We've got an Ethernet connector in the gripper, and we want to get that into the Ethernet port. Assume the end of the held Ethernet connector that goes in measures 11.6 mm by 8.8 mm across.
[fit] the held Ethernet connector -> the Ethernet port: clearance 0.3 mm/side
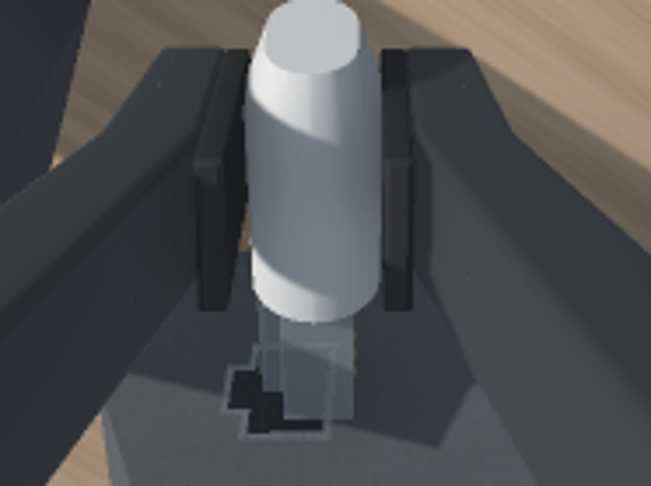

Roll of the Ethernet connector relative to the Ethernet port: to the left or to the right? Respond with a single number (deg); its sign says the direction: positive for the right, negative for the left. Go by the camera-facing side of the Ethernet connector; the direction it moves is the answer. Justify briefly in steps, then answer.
Across its tip, its midline runs from (275,373) to (365,373)
Matched to the Ethernet port, that would run from (275,372) to (365,374)
So it's rolled about 2° to the right
Final answer: 2
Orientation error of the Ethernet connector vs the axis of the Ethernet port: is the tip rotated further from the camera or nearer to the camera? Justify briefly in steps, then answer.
Tip at (320,373)
30 mm back along its center line: (314,135)
If it were straight, that would be at (304,107)
The difference has a component of 25.5 px nearer to the camera
At about 5.73 px/mm, that's 25.5 / 5.73 = 4.5 mm
Its tail end leans asin(4.5 / 30) = 9° that way, so its tip points further from the camera
Final answer: further
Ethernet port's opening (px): (289,389)
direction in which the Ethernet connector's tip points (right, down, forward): [0.00, 0.84, 0.53]
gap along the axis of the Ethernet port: 1.1 mm
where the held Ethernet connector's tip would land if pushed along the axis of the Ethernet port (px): (320,382)
